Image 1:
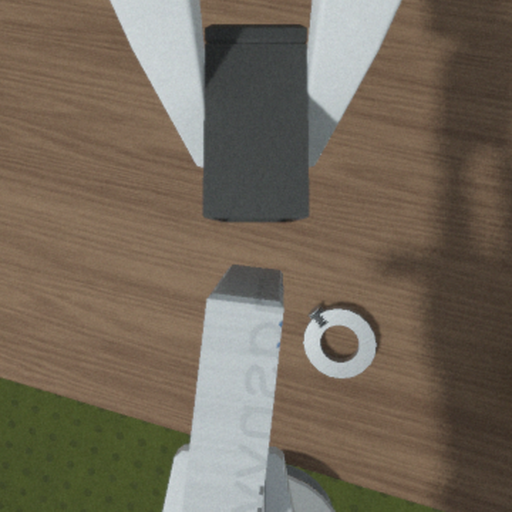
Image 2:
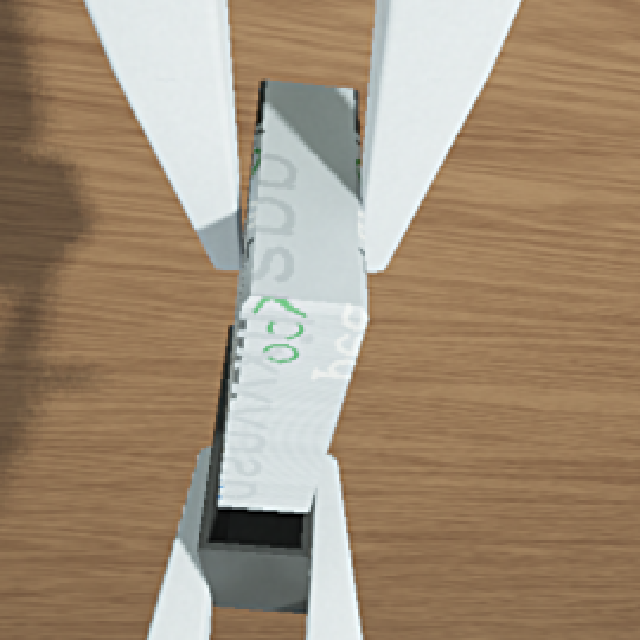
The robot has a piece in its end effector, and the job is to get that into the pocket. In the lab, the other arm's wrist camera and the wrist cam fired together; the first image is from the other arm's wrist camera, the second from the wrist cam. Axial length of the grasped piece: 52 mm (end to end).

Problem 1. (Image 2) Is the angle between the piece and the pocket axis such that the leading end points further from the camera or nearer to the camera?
Nearer
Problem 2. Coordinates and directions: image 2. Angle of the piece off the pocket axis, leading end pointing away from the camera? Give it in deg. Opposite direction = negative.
-4
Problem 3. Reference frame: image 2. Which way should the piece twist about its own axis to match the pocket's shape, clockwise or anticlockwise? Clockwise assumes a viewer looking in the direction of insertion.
Clockwise
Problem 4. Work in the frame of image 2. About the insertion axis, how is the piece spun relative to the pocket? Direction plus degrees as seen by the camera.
CCW 3°
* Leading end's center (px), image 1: (252, 279)
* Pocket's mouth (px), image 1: (255, 220)
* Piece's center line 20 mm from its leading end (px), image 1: (241, 372)
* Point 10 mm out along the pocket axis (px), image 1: (255, 266)
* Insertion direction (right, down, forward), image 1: [0.00, -0.99, 0.12]
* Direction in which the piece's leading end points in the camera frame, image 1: [0.11, -0.99, 0.04]
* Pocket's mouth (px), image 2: (265, 431)
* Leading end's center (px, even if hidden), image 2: (268, 400)
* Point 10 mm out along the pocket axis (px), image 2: (264, 405)
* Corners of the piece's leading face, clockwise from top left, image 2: (240, 308), (305, 314), (301, 508), (224, 503)
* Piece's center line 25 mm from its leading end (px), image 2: (284, 311)
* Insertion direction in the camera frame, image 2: [0.01, 0.59, 0.80]
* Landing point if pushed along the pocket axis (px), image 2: (270, 432)
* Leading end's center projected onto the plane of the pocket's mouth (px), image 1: (252, 220)
